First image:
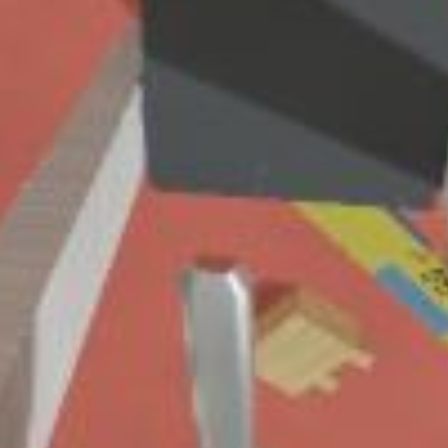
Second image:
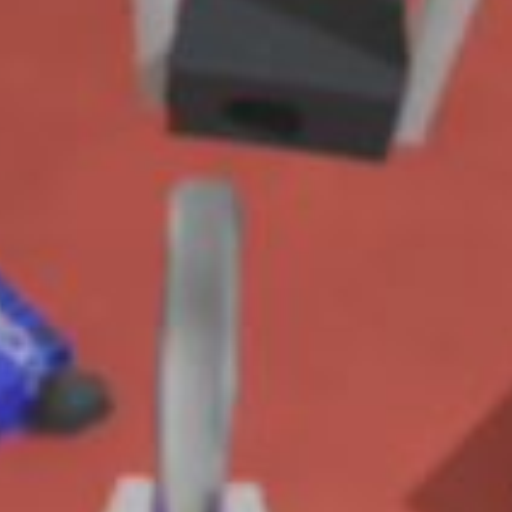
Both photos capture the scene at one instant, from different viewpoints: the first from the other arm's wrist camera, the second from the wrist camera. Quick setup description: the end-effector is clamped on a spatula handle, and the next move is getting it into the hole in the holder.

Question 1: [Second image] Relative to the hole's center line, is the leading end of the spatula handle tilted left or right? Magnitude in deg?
3 degrees left

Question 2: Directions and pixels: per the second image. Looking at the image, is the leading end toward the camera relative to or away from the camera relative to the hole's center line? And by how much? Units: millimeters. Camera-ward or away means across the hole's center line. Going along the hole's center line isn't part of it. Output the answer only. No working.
4.6 mm toward

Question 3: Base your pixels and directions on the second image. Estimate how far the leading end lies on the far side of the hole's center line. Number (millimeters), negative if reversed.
-4.6
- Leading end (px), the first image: (214, 263)
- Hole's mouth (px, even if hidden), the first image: (271, 153)
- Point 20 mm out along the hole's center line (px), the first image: (267, 239)
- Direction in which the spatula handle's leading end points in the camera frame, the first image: [-0.03, -0.76, -0.65]
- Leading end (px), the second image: (206, 183)
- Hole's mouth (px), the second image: (261, 119)
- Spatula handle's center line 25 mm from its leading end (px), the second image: (199, 296)
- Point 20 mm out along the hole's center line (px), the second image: (253, 198)
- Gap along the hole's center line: 22.1 mm
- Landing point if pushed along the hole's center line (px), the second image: (217, 96)
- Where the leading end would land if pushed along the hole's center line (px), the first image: (215, 169)
